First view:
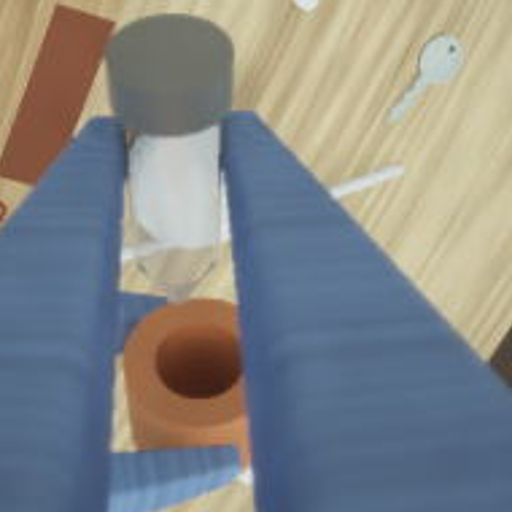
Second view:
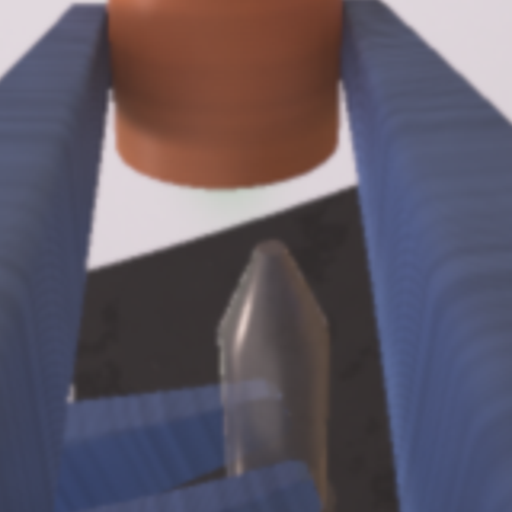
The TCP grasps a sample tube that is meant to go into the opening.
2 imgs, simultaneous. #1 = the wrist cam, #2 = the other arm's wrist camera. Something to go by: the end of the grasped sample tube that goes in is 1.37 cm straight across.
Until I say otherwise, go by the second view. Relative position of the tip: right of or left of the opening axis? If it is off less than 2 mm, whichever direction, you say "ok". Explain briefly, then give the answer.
Tip at [271, 247], opening at [227, 138]
Gap along the axis ≈ 13.8 mm
Pushed straight in, it lands at [271, 146]
Its miss has a component of 44.6 px right
Scale that way ≈ 8.5 px/mm
Offset = 44.6 / 8.5 = 5.2 mm
=> Right
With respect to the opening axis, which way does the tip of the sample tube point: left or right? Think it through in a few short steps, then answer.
Tip at [271, 247]
30 mm back along its center line: [275, 431]
If it were straight, that would be at [266, 432]
The difference has a component of 9.3 px right
At about 7.47 px/mm, that's 9.3 / 7.47 = 1.2 mm
Its tail end leans asin(1.2 / 30) = 2° that way, so its tip points left
=> Left
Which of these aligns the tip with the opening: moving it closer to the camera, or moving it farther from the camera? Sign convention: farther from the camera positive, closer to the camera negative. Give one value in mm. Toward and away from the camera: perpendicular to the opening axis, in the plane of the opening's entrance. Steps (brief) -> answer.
The second view: tip at [271, 247], opening at [227, 138]
The first view: tip at [177, 295], opening at [199, 359]
Let g be the gap along the axis, d the offset away from the second view's camera, and s the offset to the right in the second view
s ≈ 5.2 mm
In the second view it looks 13.6 mm out along the axis: 0.91 g - 0.42 d + 0.01 s = 13.6
In the first view it looks -3.8 mm across the axis (right is positive): 0.97 d - 0.25 s = -3.8
Solving: g = 13.7 mm, d = -2.6 mm
=> 2.6
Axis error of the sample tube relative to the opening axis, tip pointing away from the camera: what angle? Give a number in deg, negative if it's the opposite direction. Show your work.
Tip at [271, 247]
30 mm back along its center line: [275, 431]
If it were straight, that would be at [266, 432]
The difference has a component of 0.9 px farther from the camera
At about 4.65 px/mm, that's 0.9 / 4.65 = 0.2 mm
Its tail end leans asin(0.2 / 30) = 0° that way
=> 0
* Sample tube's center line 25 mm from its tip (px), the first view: [174, 192]
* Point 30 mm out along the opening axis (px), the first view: [201, 259]
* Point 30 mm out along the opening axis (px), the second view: [228, 342]
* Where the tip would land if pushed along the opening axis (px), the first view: [178, 338]
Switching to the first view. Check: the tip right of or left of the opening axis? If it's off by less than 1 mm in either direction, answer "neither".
Left
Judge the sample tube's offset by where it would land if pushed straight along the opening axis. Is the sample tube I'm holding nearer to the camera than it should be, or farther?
It's farther than it should be.
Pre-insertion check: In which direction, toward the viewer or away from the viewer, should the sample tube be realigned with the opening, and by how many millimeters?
Toward the viewer, 4.5 mm
